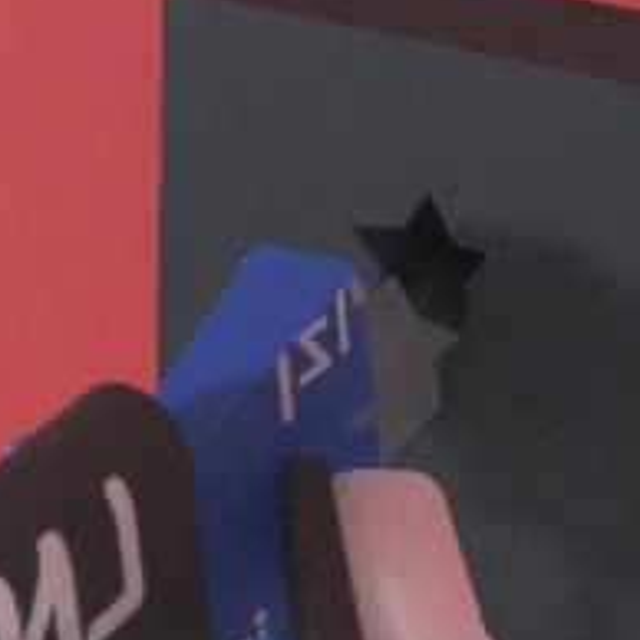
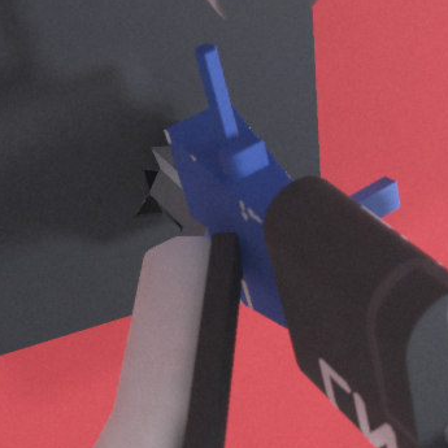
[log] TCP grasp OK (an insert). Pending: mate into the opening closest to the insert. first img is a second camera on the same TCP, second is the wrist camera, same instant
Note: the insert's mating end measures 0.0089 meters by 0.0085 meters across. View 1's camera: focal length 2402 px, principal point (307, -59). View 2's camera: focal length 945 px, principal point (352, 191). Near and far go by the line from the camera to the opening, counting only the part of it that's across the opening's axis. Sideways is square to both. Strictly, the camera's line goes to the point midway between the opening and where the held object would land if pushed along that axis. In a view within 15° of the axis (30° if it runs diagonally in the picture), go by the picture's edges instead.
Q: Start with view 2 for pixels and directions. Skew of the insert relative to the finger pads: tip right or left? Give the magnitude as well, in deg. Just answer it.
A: 36° left
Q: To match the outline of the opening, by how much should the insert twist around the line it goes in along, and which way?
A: Clockwise, 8°.
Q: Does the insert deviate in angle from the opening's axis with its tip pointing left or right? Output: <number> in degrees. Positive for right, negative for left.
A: -10
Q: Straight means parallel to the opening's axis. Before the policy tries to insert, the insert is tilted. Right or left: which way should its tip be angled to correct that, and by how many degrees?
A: Right, 10 degrees
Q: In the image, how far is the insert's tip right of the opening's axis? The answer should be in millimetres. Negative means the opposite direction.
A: +2.3
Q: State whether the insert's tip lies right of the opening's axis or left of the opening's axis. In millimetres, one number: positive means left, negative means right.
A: -2.3
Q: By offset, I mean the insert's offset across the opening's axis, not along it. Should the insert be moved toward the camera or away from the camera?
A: away from the camera
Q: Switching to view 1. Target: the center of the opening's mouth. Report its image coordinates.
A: (424, 268)
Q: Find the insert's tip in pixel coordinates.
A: (399, 340)
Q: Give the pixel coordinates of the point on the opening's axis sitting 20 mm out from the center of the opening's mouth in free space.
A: (302, 443)
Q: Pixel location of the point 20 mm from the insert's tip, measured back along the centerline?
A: (215, 510)
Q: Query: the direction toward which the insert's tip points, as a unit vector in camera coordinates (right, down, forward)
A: [0.53, -0.34, 0.78]
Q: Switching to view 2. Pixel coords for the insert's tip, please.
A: (181, 163)
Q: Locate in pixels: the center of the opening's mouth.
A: (174, 193)
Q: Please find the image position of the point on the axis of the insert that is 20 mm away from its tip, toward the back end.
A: (278, 249)
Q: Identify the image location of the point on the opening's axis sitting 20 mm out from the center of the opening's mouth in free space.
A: (234, 297)
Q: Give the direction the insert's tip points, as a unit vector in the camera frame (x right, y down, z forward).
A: [-0.59, -0.43, 0.69]
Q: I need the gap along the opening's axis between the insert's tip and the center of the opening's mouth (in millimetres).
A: 1.4
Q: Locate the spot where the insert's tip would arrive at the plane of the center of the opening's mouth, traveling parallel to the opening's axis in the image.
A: (177, 157)
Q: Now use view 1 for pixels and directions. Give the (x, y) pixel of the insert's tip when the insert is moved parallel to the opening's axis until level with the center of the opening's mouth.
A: (407, 328)
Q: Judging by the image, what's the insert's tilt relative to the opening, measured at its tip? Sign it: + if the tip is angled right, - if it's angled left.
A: 9°
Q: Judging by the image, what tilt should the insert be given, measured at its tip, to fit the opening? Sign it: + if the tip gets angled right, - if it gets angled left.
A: -9°
